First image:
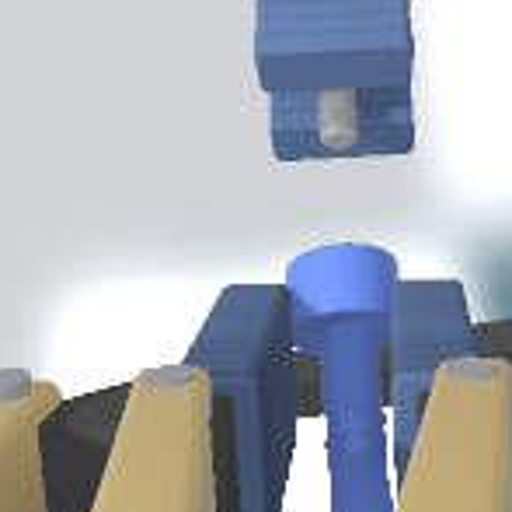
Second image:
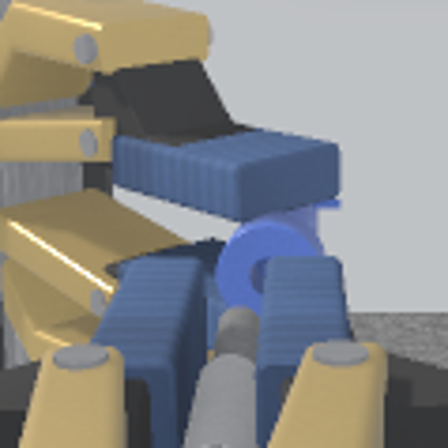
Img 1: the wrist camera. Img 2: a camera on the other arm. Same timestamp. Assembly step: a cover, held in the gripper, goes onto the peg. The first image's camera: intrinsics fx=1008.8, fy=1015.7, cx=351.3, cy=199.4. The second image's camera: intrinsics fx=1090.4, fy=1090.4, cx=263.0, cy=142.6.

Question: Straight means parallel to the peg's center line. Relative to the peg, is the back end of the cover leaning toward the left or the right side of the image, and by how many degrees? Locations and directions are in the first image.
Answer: Toward the right side, 3 degrees
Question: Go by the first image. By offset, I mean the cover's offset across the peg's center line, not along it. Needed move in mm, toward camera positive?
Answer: 2.9 mm
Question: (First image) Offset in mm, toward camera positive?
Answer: -2.9 mm
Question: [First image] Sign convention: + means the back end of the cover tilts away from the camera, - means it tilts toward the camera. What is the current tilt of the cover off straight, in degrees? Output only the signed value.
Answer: +4
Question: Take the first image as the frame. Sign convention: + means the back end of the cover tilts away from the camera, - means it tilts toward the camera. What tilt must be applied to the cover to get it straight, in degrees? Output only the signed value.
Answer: -4
